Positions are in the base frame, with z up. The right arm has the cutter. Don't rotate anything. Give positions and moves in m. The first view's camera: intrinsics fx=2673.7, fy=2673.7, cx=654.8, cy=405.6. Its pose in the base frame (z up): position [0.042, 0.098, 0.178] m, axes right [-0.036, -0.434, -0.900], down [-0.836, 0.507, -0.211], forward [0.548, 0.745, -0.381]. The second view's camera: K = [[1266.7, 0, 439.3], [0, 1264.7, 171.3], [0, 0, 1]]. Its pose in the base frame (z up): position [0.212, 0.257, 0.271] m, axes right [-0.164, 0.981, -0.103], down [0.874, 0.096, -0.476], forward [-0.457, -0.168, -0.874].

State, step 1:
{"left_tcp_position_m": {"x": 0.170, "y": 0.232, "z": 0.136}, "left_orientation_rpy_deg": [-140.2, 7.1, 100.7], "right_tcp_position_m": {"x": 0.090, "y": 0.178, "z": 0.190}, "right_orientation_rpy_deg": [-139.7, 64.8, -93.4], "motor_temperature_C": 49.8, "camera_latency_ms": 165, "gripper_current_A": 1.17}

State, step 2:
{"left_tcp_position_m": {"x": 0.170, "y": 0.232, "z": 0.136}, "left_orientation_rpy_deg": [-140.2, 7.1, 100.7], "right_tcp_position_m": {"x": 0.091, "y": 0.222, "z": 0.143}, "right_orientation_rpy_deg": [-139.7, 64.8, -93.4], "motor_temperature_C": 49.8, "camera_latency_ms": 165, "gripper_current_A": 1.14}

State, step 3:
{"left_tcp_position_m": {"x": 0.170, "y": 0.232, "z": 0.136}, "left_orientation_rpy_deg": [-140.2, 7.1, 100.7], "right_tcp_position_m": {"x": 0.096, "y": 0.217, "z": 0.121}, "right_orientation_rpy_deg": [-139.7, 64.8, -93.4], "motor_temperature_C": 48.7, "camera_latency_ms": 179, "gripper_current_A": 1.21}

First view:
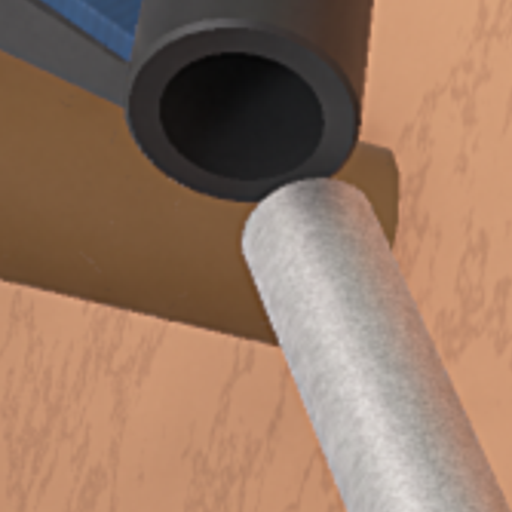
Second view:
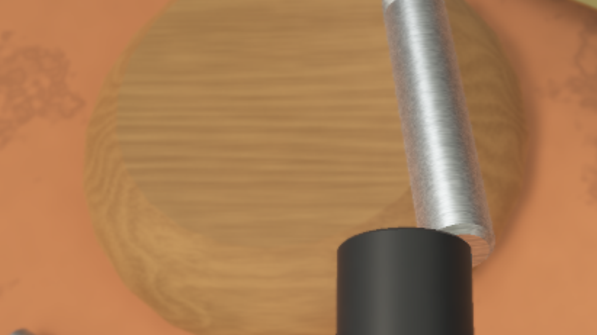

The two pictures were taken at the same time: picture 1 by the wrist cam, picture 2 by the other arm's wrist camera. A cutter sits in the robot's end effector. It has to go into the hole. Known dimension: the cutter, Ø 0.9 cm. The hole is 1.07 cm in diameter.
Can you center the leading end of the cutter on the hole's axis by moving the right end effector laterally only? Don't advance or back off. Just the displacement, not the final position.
{"x": 0.002, "y": -0.006, "z": 0.006}

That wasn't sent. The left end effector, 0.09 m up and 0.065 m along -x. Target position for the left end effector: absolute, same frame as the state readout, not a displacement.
{"x": 0.105, "y": 0.232, "z": 0.226}

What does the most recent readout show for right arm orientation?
[-139.7, 64.8, -93.4]

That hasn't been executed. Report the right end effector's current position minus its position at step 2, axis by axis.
{"x": 0.005, "y": -0.005, "z": -0.022}
